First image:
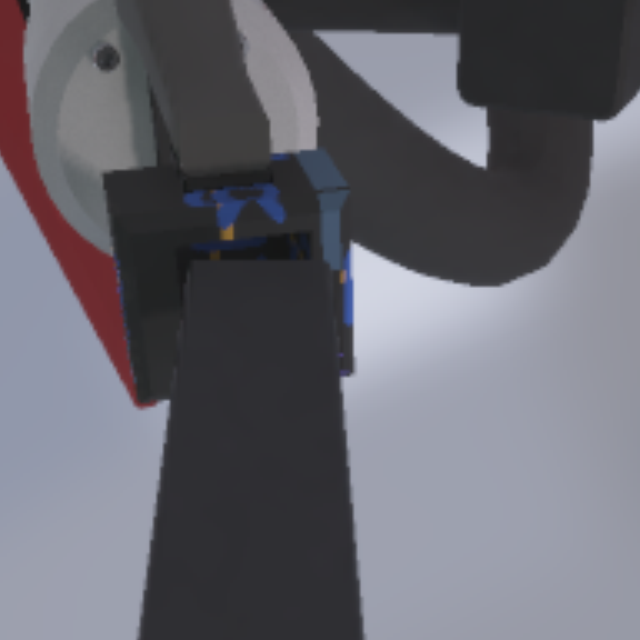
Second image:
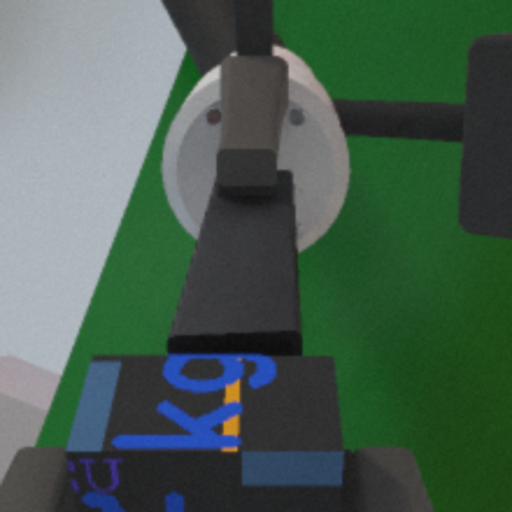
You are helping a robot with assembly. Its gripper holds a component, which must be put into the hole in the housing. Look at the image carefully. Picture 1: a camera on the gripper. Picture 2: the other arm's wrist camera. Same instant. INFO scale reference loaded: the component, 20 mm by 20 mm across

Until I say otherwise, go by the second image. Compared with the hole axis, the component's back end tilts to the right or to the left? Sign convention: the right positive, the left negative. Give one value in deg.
2
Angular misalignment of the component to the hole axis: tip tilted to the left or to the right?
Left
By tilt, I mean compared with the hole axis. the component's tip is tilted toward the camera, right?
yes
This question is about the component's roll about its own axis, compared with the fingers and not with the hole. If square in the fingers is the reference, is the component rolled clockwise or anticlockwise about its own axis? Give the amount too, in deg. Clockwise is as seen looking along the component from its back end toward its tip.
3 degrees clockwise
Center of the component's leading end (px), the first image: (260, 326)
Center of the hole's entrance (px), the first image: (248, 303)
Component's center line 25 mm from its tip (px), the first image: (258, 411)
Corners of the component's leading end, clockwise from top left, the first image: (187, 259), (331, 260), (328, 390), (193, 389)
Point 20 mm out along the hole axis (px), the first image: (271, 362)
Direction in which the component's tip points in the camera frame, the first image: [-0.03, -0.62, 0.79]
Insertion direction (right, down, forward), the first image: [-0.21, -0.61, 0.76]
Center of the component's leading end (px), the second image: (238, 394)
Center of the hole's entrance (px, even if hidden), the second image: (221, 446)
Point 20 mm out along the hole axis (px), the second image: (226, 366)
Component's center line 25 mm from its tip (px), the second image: (244, 332)
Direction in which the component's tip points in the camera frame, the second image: [-0.01, 0.47, -0.88]
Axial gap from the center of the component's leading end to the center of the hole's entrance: 12.6 mm
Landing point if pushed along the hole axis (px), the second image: (235, 447)
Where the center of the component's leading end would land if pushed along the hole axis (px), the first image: (246, 291)
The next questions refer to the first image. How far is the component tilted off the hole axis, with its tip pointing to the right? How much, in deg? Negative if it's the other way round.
10
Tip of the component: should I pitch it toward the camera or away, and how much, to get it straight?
Toward, 4°
